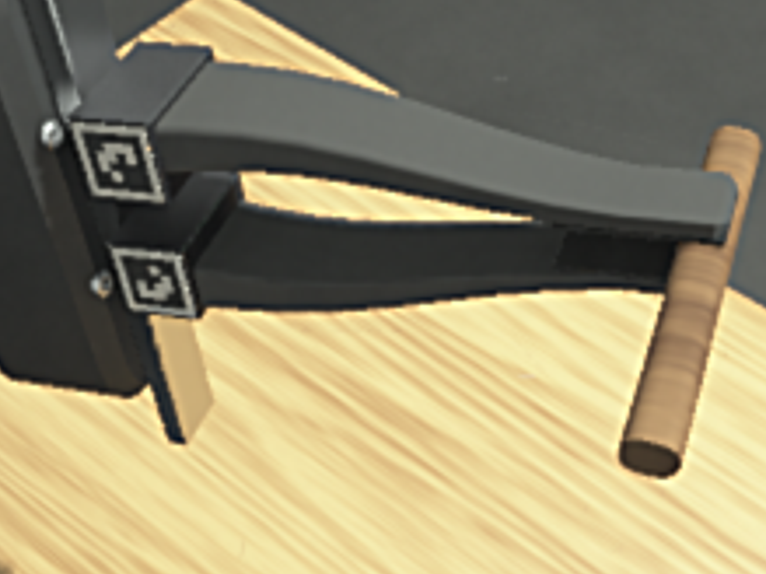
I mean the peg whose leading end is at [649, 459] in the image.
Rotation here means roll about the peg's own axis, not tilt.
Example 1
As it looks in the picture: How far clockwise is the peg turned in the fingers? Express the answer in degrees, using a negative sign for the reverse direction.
9

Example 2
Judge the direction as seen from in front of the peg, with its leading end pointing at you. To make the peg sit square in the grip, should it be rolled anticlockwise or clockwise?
Anticlockwise

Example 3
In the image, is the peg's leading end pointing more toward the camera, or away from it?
Toward
